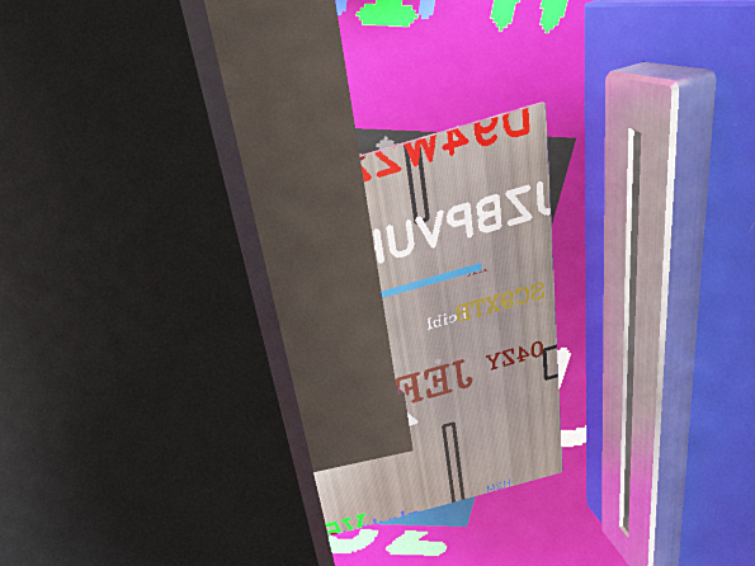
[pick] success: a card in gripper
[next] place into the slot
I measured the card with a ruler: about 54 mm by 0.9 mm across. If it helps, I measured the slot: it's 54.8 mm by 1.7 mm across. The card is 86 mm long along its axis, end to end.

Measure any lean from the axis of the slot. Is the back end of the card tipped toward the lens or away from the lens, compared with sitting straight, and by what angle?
Toward the lens, 4°
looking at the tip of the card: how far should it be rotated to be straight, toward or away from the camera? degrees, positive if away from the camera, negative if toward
-4°
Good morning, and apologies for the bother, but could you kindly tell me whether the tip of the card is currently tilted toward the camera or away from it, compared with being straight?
Away
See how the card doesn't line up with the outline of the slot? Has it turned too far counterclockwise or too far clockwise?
counterclockwise
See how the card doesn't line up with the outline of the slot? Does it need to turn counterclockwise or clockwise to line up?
clockwise
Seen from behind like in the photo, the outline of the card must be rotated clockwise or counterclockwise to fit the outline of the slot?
clockwise
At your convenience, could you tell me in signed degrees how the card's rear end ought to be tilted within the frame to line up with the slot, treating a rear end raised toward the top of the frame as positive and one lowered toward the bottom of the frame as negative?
+3°
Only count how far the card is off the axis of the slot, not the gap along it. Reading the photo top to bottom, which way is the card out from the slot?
Toward the top
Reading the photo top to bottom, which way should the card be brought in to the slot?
Toward the bottom
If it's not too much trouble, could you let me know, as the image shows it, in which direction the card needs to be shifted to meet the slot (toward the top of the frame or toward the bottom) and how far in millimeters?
Toward the bottom of the frame, 8.7 mm
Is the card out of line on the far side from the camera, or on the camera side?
On the far side from the camera, 8.6 mm.
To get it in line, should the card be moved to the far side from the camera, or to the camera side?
To the camera side, 8.6 mm.
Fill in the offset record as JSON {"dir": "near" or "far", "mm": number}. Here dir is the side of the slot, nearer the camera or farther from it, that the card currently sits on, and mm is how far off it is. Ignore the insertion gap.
{"dir": "far", "mm": 8.6}
